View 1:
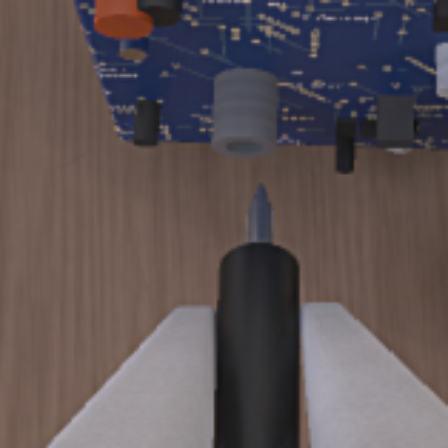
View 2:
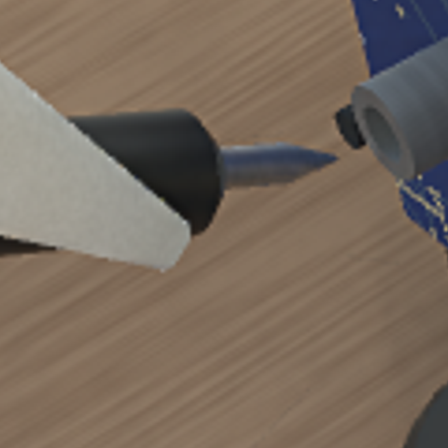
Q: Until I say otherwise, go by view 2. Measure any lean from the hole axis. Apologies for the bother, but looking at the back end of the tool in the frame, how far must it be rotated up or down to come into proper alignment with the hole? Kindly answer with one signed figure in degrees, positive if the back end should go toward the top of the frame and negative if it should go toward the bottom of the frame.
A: -19°
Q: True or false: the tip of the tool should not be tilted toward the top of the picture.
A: False
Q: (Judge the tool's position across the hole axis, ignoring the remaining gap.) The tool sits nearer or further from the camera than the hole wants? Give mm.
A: Nearer, 3.8 mm.
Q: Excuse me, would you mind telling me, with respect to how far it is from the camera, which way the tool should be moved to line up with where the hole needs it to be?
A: Farther from the camera
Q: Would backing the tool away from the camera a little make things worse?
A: No
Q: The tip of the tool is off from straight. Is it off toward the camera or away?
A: away
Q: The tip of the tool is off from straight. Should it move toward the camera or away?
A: toward
